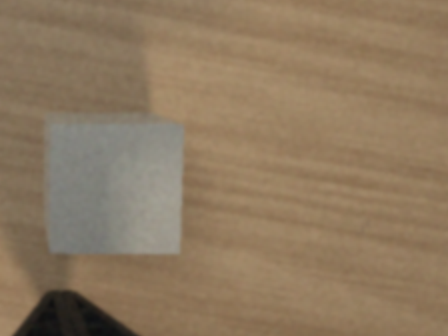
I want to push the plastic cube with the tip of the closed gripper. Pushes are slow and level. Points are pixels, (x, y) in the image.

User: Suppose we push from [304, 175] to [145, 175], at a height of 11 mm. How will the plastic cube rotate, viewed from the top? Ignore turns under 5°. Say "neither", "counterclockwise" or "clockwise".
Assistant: neither
